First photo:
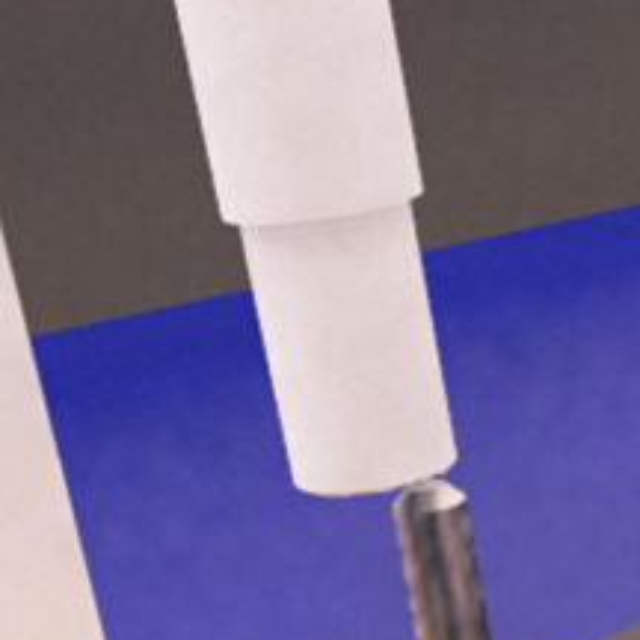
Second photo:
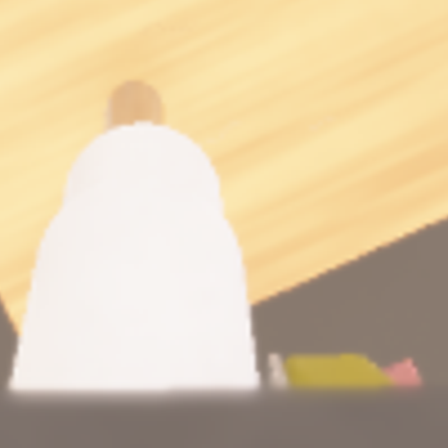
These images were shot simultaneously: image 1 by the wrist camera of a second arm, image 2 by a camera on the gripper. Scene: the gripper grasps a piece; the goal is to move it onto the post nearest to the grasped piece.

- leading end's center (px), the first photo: (376, 472)
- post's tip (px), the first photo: (425, 485)
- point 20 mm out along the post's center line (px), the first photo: (378, 235)
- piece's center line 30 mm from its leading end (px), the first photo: (299, 84)
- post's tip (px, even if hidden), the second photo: (126, 231)
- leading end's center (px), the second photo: (142, 198)
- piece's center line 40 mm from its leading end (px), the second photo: (135, 366)
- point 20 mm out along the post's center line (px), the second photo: (121, 307)
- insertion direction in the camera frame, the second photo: [0.02, -0.28, 0.96]
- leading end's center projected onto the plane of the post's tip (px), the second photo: (142, 193)
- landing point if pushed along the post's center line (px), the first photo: (380, 493)
